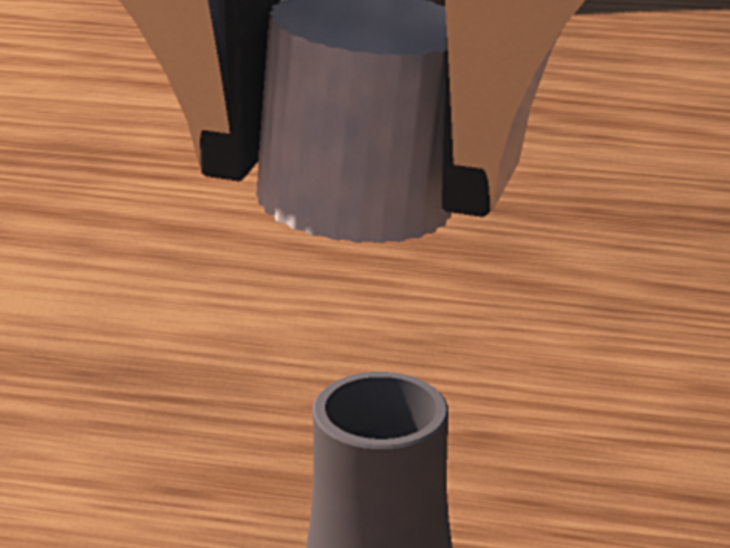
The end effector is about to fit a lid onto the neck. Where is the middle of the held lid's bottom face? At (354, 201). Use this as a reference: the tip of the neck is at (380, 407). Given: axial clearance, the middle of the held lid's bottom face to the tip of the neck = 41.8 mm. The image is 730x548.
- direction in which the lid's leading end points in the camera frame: [-0.08, 0.89, 0.45]
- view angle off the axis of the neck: 55.8°
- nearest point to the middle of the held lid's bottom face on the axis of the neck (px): (382, 171)
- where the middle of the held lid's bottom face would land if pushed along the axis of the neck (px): (354, 441)
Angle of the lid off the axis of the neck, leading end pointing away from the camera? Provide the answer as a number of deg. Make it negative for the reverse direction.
-4.5
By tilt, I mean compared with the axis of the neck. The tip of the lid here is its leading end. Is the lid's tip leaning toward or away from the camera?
It's leaning toward the camera.
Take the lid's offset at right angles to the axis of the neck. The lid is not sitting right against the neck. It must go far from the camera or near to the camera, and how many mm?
Far from the camera, by 9.6 mm.
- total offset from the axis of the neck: 10.4 mm
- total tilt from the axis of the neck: 7.1°
